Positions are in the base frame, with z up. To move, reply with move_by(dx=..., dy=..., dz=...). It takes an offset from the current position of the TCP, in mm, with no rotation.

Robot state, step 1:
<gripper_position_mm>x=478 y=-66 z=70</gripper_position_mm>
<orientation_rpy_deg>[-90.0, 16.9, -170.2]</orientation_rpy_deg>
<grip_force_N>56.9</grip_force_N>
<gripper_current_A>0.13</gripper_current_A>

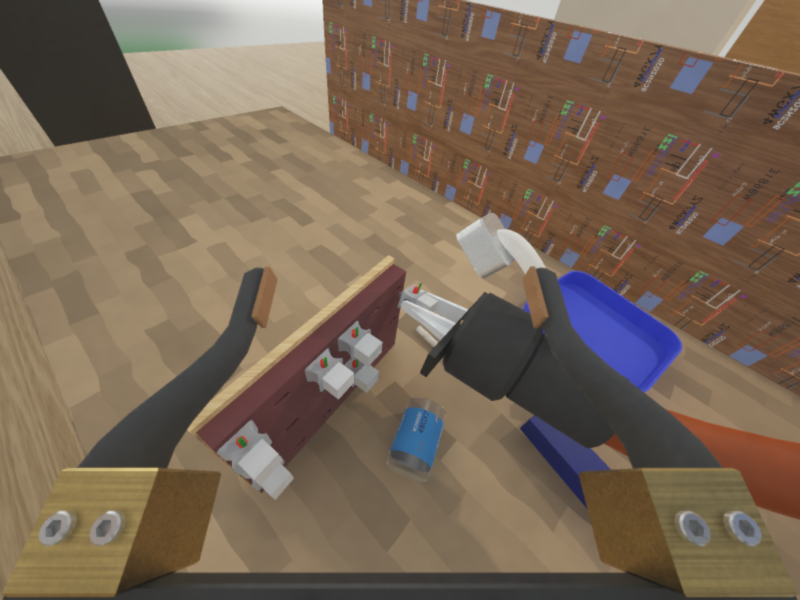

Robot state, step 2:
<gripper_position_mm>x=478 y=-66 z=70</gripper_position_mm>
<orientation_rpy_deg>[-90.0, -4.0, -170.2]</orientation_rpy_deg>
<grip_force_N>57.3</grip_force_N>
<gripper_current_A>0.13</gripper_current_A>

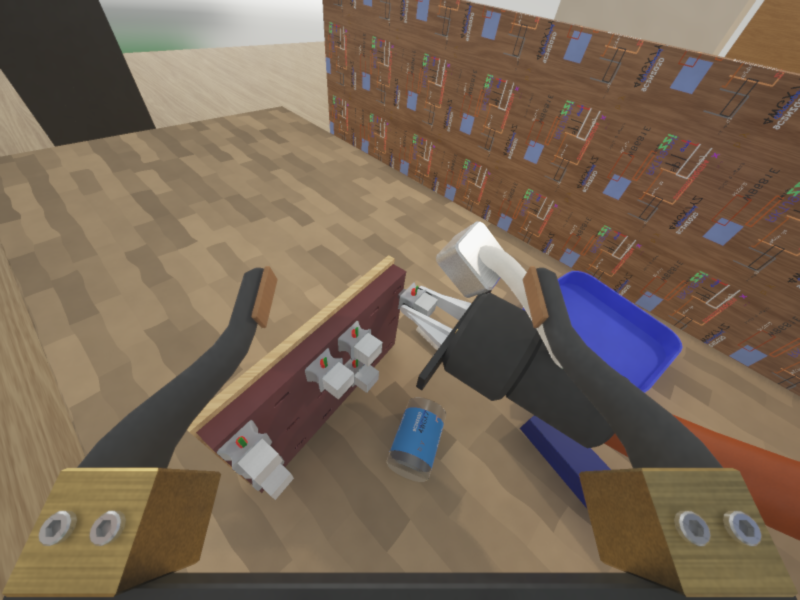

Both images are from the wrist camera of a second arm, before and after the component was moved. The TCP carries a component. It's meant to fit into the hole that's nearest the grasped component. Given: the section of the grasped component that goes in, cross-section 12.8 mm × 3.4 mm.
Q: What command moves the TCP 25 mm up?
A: move_by(dx=0, dy=0, dz=25)
